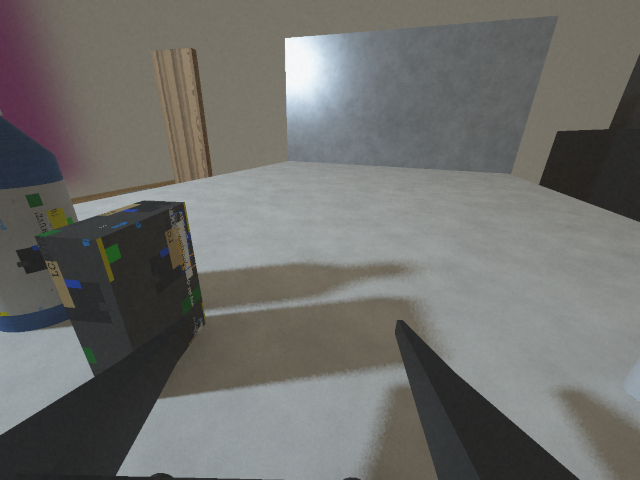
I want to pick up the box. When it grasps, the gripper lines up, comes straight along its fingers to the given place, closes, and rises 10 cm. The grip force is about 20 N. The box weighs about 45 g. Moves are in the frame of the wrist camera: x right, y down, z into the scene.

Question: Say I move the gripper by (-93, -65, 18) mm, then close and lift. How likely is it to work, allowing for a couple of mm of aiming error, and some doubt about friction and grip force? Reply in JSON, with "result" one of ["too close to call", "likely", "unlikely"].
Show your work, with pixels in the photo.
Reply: Open fingertips: (35, 187) and (210, 192)
Their height above the table: 112 mm
Way in: clear.
Between the pads: nothing. They close 10 mm to the side of it.
Answer: {"result": "unlikely"}

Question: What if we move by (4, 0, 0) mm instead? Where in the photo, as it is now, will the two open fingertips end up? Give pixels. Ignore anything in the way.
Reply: (203, 321) and (405, 326)

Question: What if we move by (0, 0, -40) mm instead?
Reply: (128, 363) and (435, 370)
